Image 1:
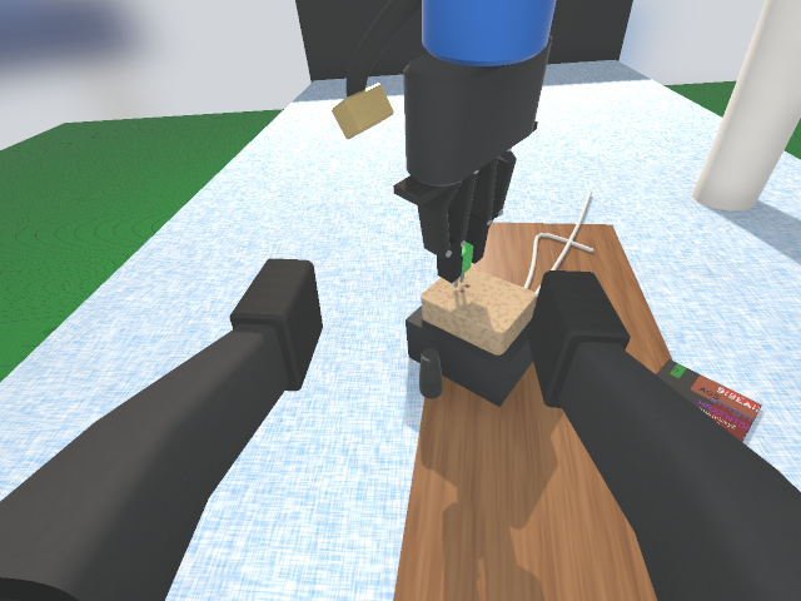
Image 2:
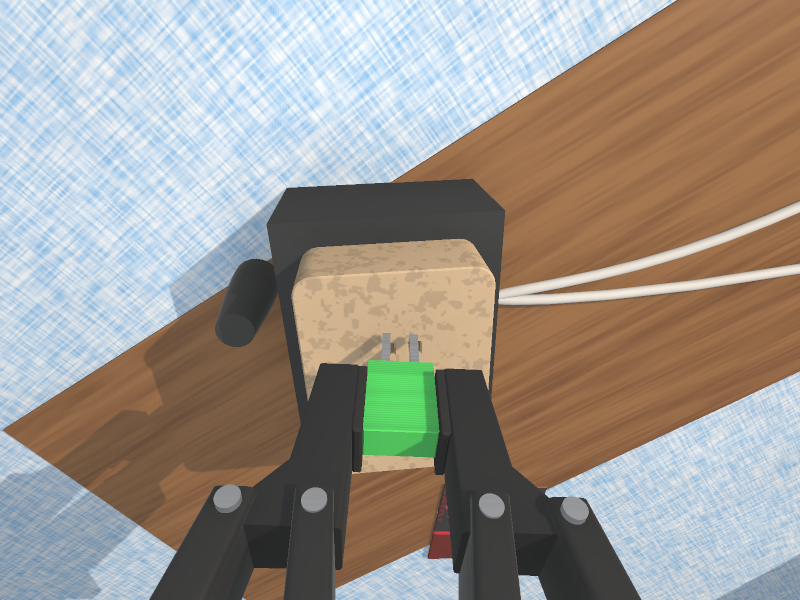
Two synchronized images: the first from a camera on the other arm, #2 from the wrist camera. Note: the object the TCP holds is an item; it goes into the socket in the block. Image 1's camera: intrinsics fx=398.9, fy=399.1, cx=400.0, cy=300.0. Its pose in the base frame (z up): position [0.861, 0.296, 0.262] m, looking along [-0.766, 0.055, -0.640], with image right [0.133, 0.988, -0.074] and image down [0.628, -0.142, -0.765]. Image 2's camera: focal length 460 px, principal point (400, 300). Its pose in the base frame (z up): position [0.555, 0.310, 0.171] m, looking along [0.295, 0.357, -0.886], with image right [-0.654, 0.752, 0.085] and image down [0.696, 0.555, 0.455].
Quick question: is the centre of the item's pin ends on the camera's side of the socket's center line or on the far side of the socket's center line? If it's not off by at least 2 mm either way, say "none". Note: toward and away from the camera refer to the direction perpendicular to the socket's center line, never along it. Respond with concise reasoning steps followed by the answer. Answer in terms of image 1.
Image 1: leading end at (458, 283), socket at (464, 288)
Image 2: leading end at (400, 336), socket at (401, 348)
Let g be the gap along the axis, d the offset away from image 1's camera, and s the offset to the right in image 1
s ≈ -5.3 mm
In image 1 it looks 3.6 mm out along the axis: 0.78 g + 0.62 d + 0.01 s = 3.6
In image 2 it looks 0.1 mm across the axis (right is positive): 0.9 d + 0.44 s = 0.1
Solving: g = 2.5 mm, d = 2.7 mm
Answer: Far side
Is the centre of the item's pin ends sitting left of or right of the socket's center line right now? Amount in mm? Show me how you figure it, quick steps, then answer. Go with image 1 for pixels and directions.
Leading end at (458, 283), socket at (464, 288)
Gap along the axis ≈ 2.5 mm
Pushed straight in, it lands at (458, 286)
Its miss has a component of 6.3 px left
Scale that way ≈ 1.21 px/mm
Offset = 6.3 / 1.21 = 5.2 mm
Answer: Left, 5.2 mm
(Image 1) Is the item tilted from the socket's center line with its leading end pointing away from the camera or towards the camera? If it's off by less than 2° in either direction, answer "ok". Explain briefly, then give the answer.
If it were straight, the item would be seen about 52° from end-on
It's seen about 44° from end-on
Its tail end leans 52 - 44 = 8° towards the camera, so its leading end points away from the camera
Answer: Away
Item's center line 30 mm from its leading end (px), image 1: (461, 257)
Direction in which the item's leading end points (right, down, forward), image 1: [0.04, 0.67, 0.74]
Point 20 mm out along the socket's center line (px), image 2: (407, 389)
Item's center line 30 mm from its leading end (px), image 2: (400, 414)
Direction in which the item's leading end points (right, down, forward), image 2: [0.00, -0.56, 0.83]
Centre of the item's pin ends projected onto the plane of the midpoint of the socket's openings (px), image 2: (399, 332)
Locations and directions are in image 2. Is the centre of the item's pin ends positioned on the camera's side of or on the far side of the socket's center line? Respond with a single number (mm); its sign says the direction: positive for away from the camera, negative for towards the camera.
-5.9
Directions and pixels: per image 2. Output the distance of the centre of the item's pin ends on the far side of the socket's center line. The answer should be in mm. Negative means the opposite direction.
-5.9
